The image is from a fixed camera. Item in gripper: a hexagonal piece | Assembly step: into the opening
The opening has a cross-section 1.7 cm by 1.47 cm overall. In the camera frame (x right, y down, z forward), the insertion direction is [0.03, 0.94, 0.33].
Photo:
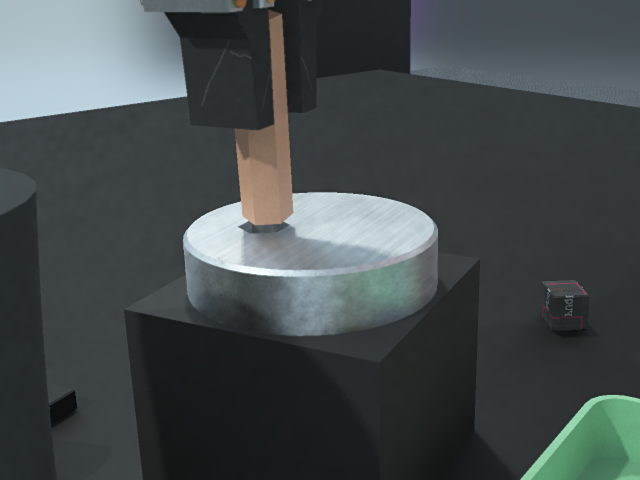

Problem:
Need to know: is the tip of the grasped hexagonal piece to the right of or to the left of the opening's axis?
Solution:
Right

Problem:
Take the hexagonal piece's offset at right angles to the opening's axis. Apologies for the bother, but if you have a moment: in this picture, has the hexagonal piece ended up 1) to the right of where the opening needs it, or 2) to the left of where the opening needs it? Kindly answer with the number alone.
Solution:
1

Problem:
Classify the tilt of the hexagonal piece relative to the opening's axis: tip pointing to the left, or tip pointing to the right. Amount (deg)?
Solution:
Right, 1 deg

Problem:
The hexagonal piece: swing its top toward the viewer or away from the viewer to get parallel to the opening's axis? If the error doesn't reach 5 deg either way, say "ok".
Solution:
Away

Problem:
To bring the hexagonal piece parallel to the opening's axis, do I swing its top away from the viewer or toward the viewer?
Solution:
Away

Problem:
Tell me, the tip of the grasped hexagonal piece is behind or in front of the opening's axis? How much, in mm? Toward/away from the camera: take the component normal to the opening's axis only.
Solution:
In front, 0.9 mm

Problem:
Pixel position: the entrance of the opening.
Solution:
[263, 225]

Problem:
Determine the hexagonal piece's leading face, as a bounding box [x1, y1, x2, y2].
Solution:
[243, 204, 291, 225]

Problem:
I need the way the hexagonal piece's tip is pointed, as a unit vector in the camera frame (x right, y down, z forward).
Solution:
[0.04, 0.89, 0.46]

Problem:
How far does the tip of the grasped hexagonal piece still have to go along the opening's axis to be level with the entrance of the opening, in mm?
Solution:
4.0 mm

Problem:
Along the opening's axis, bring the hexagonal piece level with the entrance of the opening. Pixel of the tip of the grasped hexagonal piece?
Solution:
[268, 226]

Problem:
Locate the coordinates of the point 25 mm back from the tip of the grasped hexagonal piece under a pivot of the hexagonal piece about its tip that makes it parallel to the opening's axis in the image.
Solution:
[264, 137]
